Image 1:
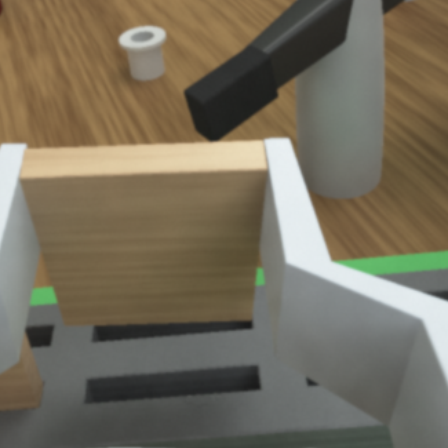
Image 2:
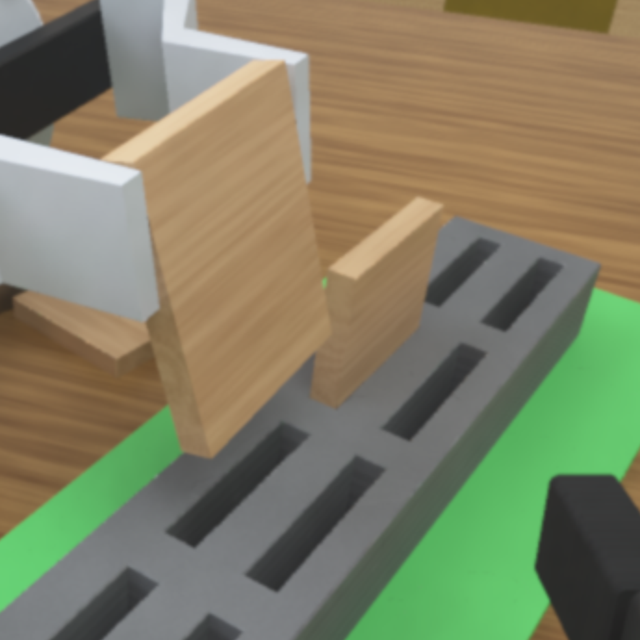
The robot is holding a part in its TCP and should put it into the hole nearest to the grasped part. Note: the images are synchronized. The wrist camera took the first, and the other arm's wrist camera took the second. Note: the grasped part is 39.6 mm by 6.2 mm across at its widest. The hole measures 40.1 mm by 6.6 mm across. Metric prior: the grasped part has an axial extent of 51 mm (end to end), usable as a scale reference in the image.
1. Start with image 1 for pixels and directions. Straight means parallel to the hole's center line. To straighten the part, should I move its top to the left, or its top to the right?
Top to the left
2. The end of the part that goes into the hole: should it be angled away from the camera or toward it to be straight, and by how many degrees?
Toward the camera, 15°
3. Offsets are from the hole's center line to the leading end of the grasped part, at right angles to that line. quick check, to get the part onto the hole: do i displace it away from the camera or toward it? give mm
toward the camera, 2 mm
